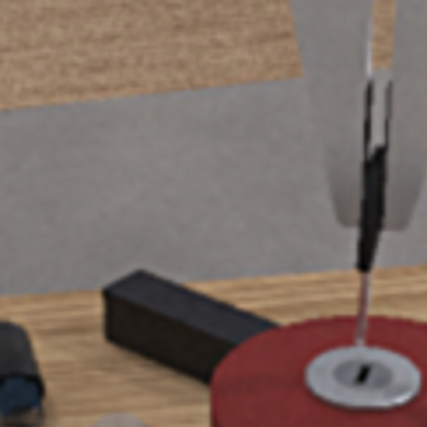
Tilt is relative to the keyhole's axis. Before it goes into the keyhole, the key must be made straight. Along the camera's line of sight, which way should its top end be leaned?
Away from the camera

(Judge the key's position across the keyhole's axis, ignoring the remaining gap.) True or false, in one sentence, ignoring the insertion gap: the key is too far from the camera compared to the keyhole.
True, it is too far from the camera.

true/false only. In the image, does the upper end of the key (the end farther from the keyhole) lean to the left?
false
